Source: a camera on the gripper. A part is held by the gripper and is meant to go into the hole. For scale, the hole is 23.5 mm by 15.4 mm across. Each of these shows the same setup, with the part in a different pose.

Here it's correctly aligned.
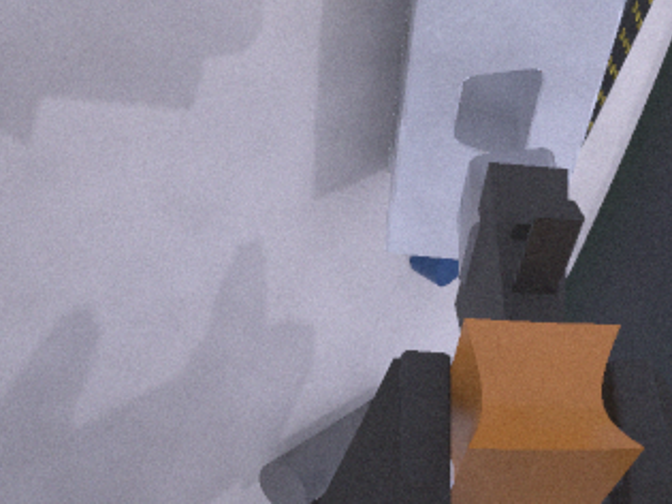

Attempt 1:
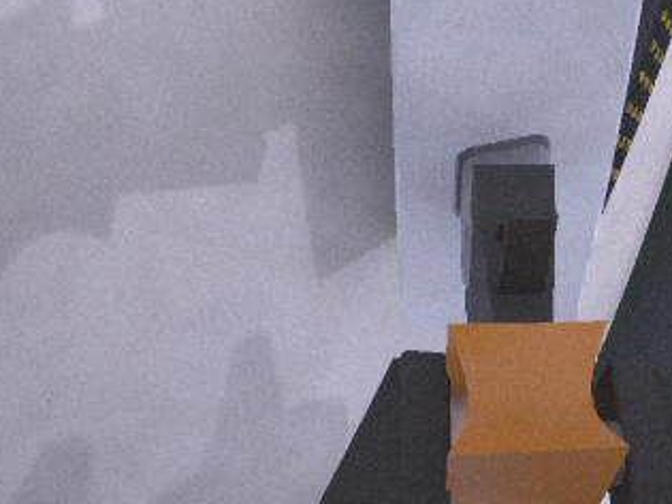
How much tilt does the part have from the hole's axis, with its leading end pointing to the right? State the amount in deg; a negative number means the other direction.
0
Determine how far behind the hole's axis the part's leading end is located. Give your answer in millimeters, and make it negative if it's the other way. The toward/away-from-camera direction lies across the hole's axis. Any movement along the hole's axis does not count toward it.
0

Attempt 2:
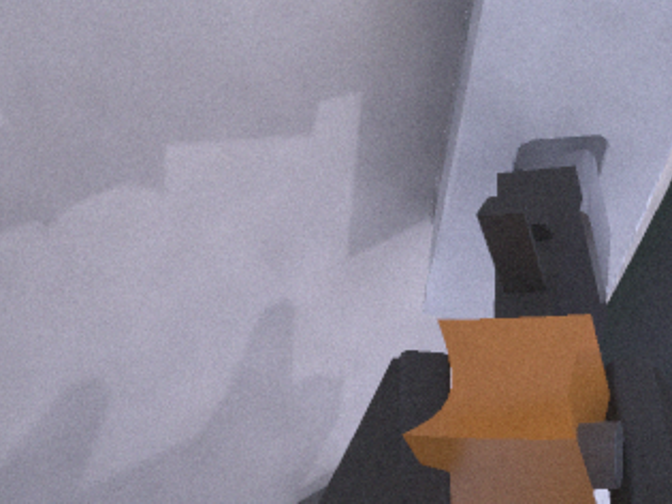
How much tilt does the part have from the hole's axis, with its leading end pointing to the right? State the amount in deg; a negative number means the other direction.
8
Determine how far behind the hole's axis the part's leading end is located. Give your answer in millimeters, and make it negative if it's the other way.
1

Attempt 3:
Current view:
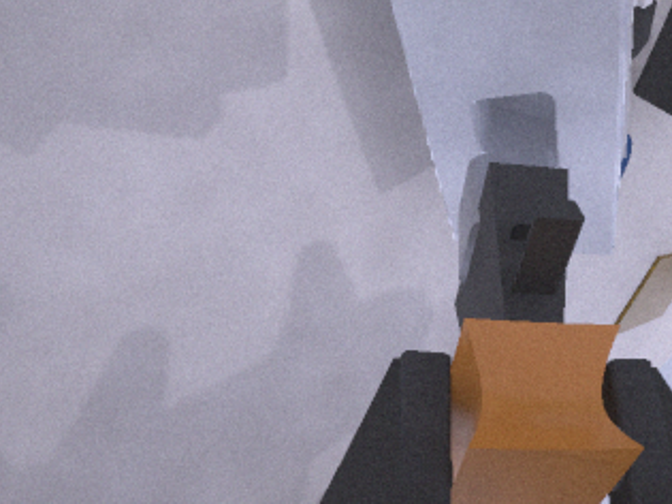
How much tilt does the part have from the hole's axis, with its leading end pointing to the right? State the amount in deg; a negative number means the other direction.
-11
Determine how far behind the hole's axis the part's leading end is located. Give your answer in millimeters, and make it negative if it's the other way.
0

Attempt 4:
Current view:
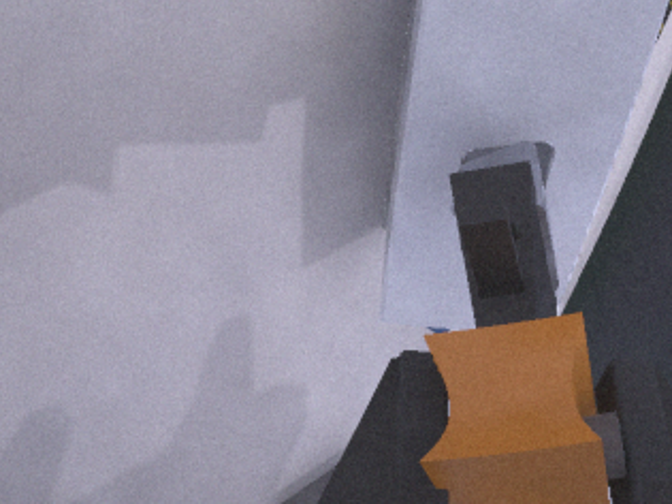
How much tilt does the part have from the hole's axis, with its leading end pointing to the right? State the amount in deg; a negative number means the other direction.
0
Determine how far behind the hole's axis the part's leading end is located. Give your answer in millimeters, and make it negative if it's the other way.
-2

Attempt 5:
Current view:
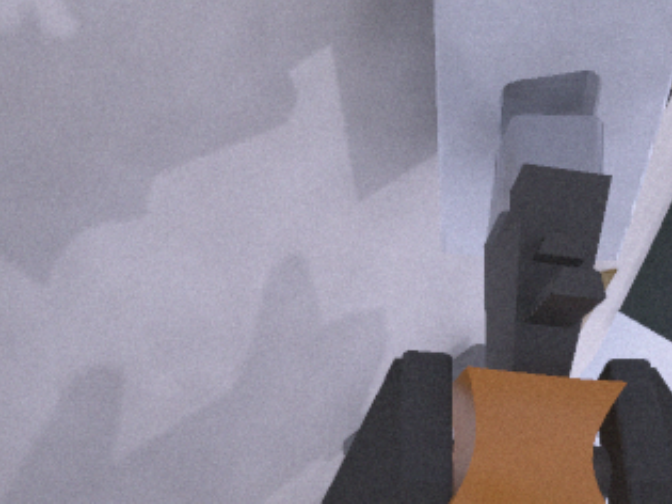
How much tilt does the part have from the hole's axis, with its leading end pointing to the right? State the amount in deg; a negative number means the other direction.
4
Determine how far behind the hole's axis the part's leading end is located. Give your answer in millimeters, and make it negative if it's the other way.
0

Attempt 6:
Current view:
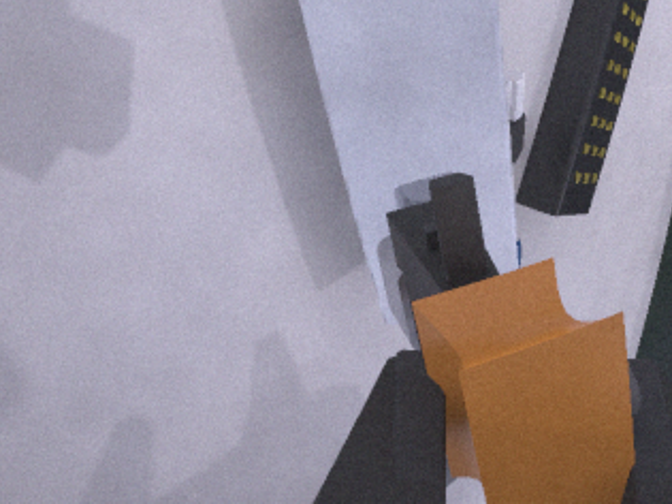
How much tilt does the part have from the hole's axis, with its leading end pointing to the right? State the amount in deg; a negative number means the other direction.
-17
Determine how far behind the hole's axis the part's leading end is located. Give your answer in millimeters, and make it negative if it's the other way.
-19

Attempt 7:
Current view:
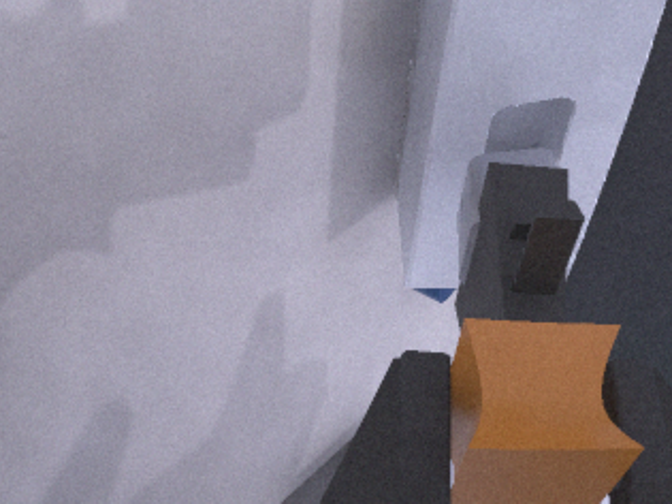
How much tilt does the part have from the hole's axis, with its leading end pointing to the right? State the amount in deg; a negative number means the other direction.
6
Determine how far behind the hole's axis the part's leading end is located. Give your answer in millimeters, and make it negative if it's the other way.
-3
